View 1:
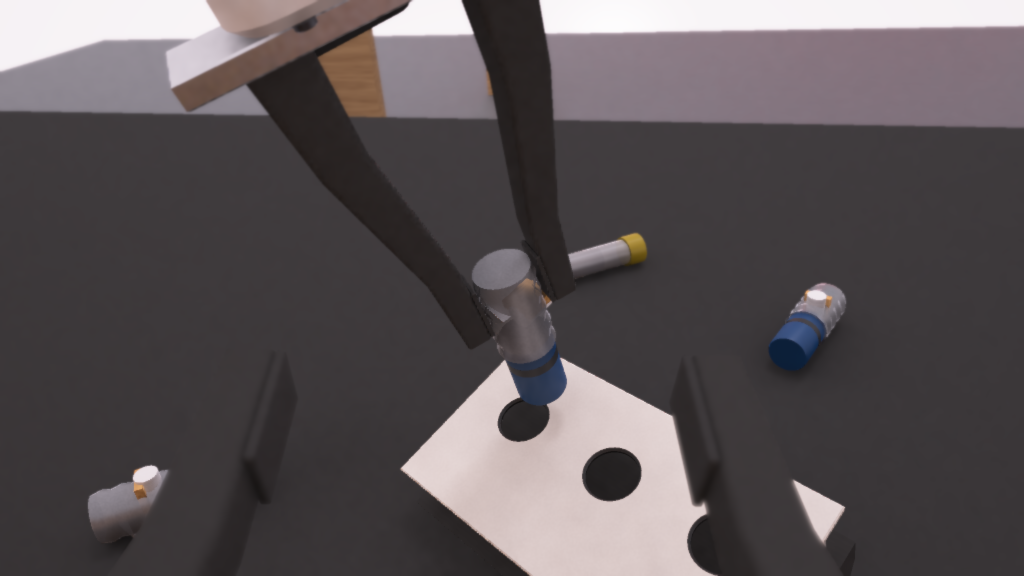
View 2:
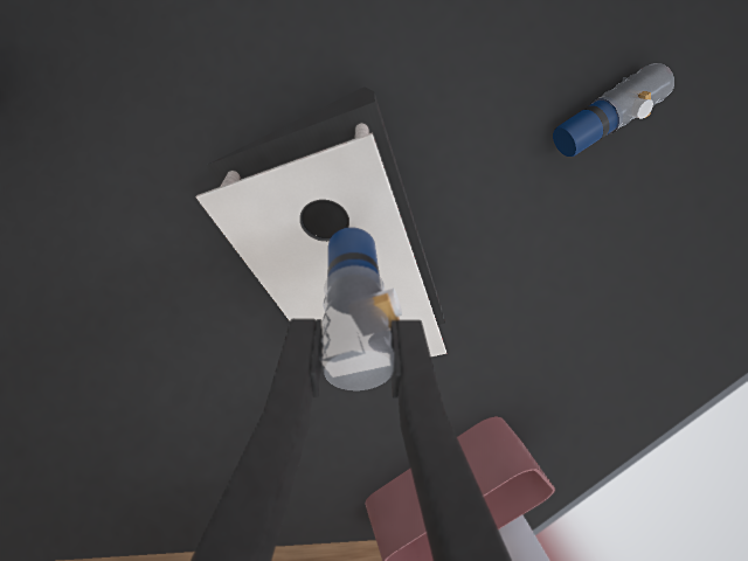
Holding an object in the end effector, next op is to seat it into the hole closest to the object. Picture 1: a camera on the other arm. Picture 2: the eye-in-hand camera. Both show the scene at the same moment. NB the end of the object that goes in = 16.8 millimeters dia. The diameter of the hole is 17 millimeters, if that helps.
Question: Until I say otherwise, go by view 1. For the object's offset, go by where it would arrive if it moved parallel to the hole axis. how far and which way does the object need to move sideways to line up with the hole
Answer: 11 mm left

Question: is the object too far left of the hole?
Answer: no

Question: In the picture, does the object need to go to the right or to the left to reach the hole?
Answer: It needs to go to the left.

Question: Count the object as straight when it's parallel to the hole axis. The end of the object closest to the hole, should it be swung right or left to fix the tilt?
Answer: It should be swung right.

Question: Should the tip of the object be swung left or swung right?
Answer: It should be swung right.
